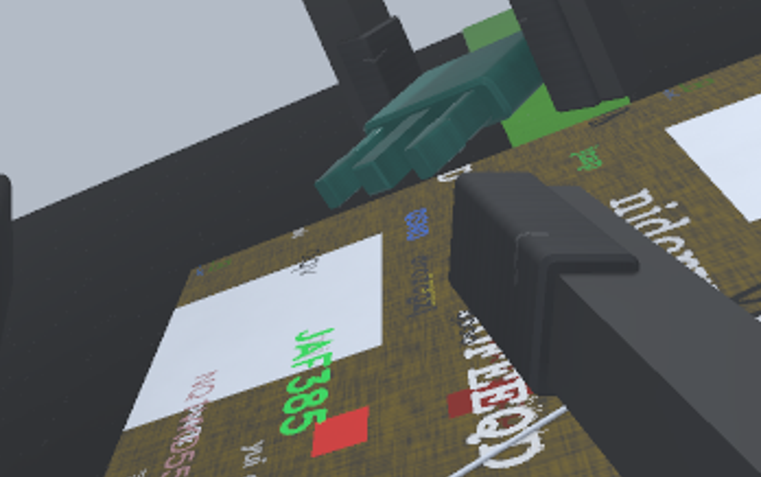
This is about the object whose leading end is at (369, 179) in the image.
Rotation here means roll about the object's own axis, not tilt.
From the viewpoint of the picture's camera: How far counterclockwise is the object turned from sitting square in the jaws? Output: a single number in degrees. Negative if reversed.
8.8
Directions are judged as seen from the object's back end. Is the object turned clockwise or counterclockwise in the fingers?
Clockwise
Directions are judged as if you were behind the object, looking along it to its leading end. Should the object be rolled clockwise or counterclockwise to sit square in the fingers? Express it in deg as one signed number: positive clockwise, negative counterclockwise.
-8.8
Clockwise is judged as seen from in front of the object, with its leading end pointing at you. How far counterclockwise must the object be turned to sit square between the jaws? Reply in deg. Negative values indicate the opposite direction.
-8.8
